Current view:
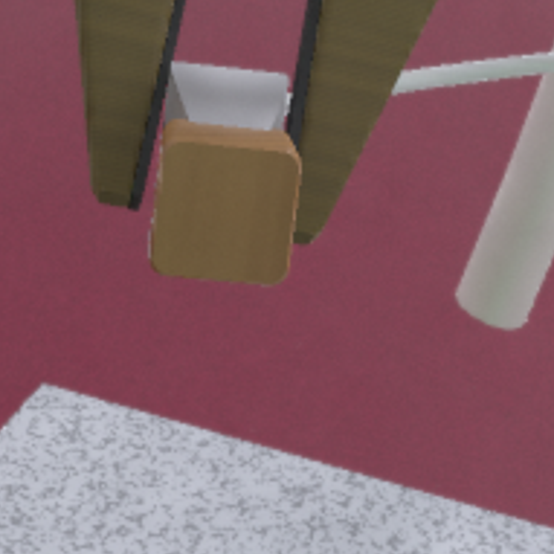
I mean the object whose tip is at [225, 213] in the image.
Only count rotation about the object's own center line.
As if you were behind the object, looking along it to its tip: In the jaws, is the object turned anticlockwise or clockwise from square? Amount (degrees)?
6 degrees clockwise
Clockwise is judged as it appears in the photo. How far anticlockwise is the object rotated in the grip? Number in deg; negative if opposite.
+6
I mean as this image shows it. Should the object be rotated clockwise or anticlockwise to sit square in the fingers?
Clockwise
